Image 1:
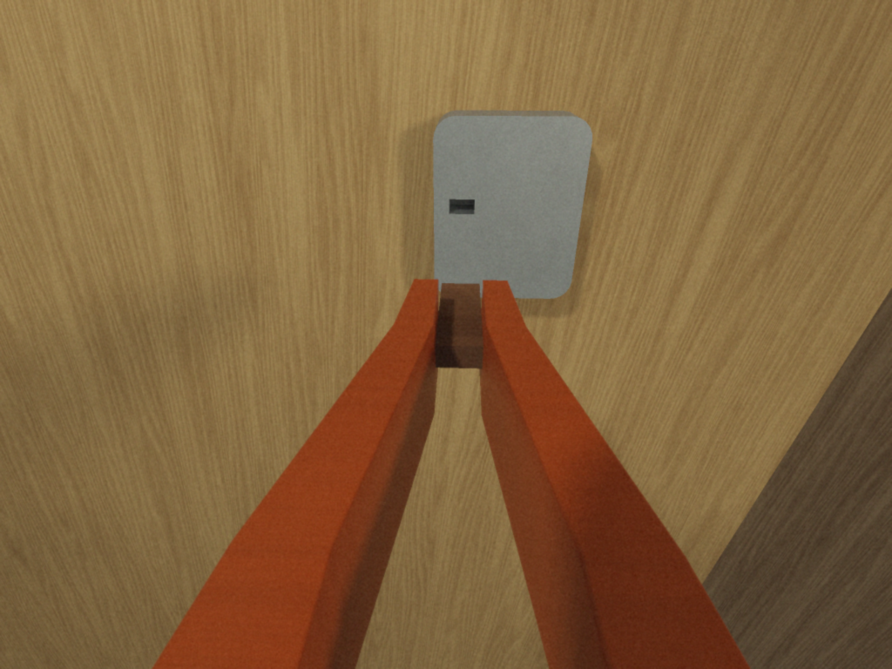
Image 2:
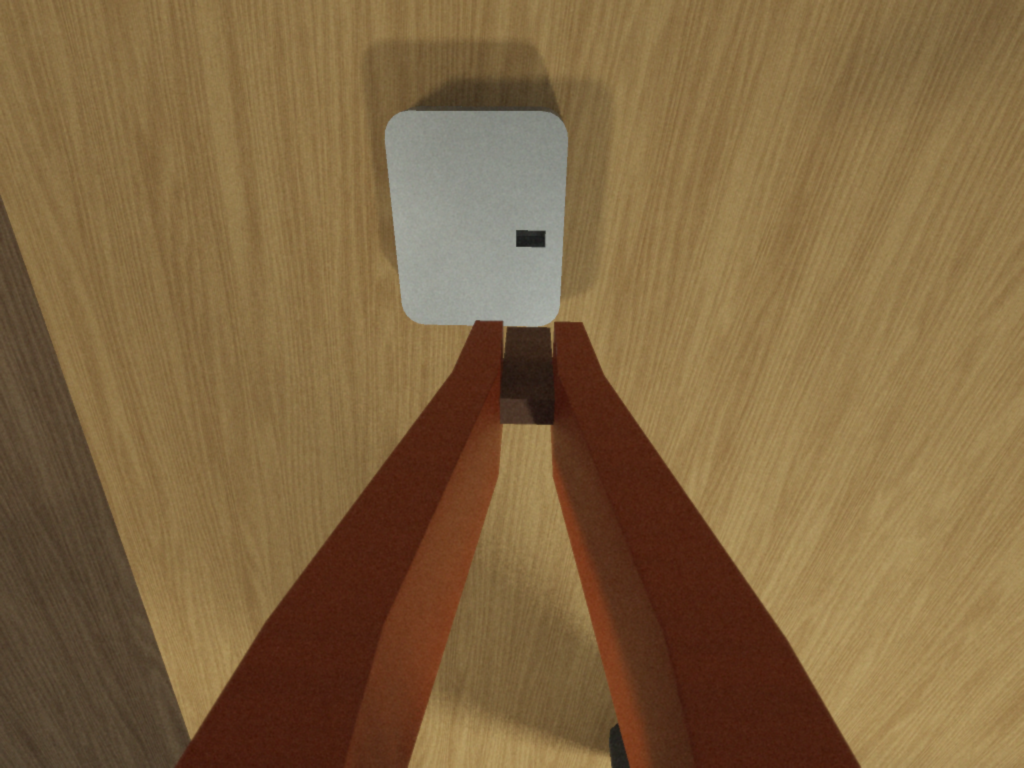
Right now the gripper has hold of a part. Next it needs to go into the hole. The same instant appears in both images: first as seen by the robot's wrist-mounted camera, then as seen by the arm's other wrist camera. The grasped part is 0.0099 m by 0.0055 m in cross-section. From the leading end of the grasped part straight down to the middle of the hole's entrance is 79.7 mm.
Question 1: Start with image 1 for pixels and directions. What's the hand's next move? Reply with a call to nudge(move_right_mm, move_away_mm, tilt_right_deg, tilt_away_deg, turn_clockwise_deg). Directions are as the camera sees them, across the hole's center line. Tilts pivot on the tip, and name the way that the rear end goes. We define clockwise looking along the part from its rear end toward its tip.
nudge(-0.2, -0.1, 0, 0, 0)
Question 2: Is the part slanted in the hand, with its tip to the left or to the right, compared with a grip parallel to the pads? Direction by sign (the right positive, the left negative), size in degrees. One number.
0
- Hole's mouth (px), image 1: [461, 206]
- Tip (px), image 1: [460, 293]
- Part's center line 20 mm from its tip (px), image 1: [459, 331]
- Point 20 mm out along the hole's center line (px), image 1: [461, 222]
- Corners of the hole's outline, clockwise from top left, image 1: [449, 199], [474, 199], [474, 214], [448, 213]
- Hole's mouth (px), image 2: [530, 238]
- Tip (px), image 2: [528, 337]
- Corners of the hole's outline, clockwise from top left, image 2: [516, 230], [545, 230], [545, 247], [516, 247]
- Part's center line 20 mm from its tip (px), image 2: [527, 382]
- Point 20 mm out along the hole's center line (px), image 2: [530, 256]
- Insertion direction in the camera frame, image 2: [0.04, -0.51, 0.86]
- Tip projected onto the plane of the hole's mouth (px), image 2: [530, 238]
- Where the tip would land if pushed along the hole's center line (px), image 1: [462, 206]
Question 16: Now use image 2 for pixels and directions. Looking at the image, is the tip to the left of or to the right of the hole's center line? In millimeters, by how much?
0.2 mm left
